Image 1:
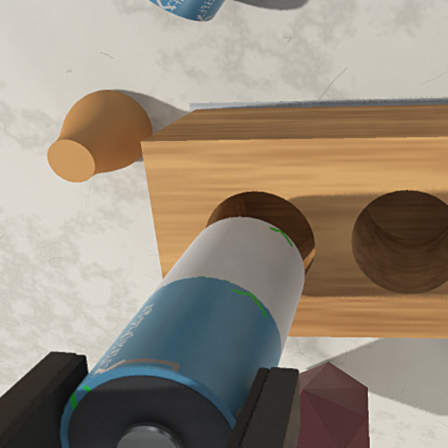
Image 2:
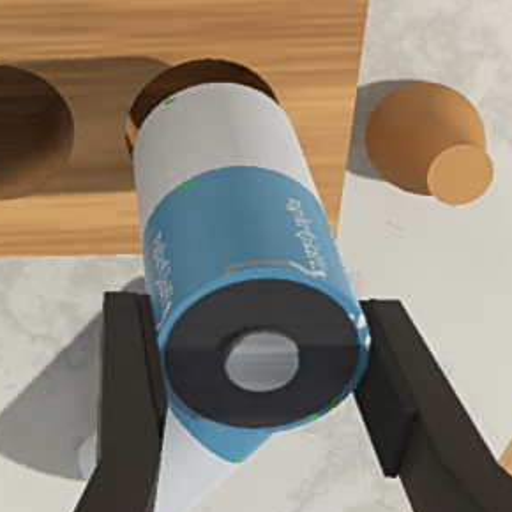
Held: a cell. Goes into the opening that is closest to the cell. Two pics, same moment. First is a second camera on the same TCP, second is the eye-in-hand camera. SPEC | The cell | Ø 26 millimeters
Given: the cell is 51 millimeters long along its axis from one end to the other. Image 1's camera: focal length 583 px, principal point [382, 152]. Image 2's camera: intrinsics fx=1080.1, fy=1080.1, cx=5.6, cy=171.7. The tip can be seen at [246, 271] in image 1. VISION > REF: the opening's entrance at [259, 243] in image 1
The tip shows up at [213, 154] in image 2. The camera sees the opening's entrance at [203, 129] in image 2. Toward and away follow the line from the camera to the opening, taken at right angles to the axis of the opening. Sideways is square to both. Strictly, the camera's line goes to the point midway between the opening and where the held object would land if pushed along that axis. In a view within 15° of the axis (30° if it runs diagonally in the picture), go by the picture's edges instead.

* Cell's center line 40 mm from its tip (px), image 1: [179, 397]
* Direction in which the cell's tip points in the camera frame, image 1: [0.03, -0.29, 0.96]
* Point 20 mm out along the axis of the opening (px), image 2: [221, 190]
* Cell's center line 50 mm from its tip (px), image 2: [260, 357]
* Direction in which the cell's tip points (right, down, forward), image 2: [0.05, -0.51, 0.86]
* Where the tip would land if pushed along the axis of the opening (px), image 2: [204, 122]
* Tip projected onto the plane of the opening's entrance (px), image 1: [259, 248]

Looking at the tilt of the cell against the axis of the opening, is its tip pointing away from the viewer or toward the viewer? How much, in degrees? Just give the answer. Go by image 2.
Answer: Away, 1 degree

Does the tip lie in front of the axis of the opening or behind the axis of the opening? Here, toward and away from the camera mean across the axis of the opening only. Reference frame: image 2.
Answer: In front

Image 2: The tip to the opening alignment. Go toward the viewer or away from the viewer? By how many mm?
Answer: Away, 1 mm

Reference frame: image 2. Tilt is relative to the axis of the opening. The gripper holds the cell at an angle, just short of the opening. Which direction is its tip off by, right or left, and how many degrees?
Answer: Right, 2 degrees

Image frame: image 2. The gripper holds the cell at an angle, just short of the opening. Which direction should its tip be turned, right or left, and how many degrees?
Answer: Left, 2 degrees

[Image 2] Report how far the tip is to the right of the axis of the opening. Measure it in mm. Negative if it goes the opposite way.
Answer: +1

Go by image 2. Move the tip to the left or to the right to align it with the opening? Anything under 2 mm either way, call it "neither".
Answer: neither

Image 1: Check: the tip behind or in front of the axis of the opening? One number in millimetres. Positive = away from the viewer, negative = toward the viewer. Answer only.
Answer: +1

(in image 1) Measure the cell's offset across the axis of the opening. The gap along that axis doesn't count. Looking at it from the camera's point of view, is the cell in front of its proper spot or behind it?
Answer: behind
